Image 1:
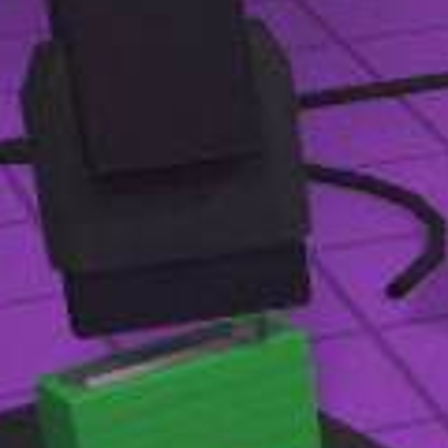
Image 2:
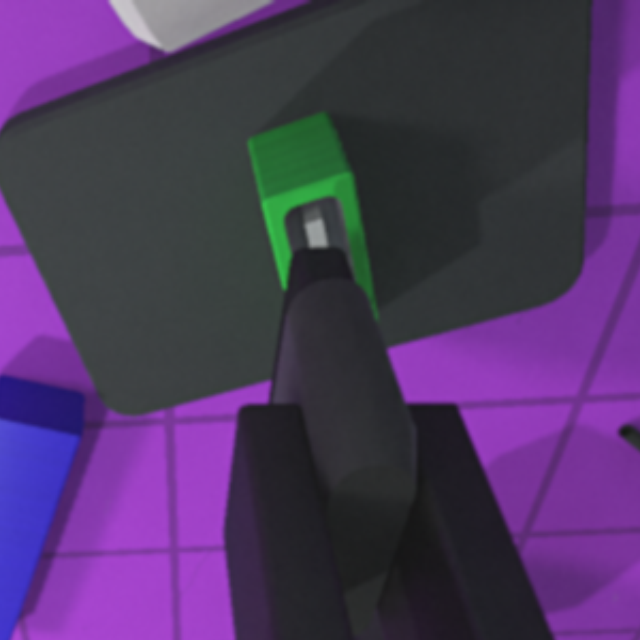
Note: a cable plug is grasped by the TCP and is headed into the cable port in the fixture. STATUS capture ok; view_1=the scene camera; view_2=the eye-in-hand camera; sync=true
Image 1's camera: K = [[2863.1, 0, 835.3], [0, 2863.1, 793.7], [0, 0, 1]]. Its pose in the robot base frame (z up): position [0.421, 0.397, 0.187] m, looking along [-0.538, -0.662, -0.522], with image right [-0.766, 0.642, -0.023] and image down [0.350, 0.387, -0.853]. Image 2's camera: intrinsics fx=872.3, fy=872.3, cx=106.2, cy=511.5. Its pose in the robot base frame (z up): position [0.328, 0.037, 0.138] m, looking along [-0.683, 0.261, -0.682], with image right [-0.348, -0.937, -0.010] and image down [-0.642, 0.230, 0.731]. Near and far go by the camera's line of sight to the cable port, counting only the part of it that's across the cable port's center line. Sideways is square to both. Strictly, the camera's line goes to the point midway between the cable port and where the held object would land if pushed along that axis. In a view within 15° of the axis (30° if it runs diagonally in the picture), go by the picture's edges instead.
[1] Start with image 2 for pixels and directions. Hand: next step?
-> Turn the cable plug 19° counterclockwise, as seen from its back end. Shift the cable plug 5.9 mm right and 1.2 mm closer to the camera. Then slide it straight in.

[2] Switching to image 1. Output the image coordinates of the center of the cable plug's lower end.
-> (192, 313)

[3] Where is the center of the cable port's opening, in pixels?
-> (171, 352)

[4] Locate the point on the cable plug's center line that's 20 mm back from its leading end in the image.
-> (172, 179)

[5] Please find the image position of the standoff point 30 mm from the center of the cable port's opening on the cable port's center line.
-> (140, 153)

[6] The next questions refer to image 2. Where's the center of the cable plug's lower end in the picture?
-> (300, 351)

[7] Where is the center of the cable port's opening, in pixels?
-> (331, 303)

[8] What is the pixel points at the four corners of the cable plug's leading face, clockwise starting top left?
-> (291, 246), (348, 245), (308, 438), (261, 438)

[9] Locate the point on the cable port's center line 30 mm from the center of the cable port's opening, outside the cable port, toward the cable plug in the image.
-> (371, 439)

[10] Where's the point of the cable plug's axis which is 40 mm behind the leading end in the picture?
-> (351, 561)

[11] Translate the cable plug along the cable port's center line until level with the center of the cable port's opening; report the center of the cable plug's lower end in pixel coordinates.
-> (294, 322)

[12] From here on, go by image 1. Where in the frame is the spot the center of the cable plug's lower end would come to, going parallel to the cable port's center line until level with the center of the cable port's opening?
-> (199, 361)

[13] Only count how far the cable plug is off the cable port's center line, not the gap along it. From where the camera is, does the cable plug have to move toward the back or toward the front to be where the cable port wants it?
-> back
